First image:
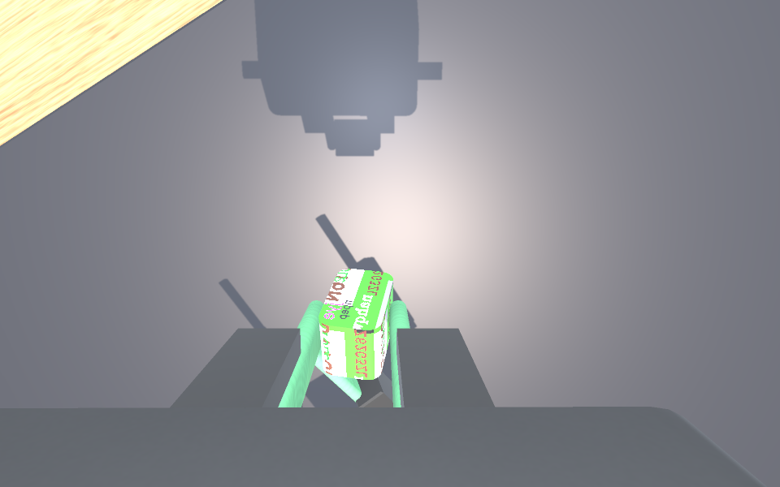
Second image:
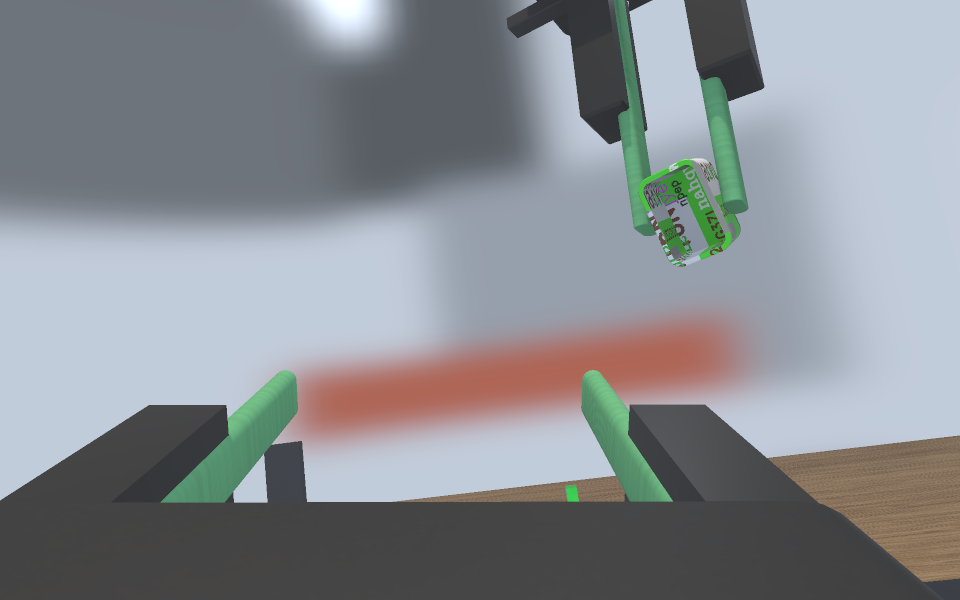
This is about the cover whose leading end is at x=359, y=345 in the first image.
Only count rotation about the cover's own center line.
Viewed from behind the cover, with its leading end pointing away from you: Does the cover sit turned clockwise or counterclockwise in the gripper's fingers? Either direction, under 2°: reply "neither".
clockwise

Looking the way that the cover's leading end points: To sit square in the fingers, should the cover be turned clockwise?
no

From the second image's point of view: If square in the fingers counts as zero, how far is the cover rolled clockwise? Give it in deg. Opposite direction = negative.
-10

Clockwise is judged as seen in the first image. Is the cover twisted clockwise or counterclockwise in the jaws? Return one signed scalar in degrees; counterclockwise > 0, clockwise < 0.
-10
